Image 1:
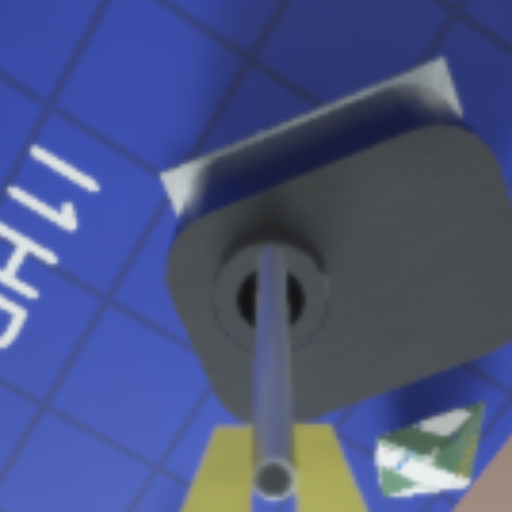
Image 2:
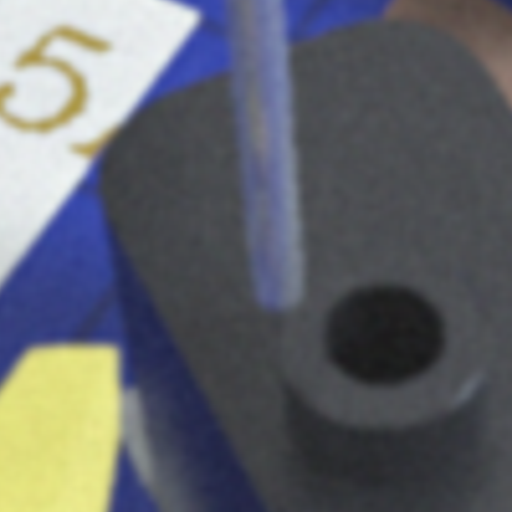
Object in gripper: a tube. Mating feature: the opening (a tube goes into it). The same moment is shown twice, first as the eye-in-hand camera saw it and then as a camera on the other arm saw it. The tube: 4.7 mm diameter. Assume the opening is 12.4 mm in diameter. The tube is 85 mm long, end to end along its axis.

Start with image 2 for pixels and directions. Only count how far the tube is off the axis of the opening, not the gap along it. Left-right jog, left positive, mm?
-10.0 mm
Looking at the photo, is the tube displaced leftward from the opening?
Yes
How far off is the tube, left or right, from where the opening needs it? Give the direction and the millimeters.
10.0 mm left
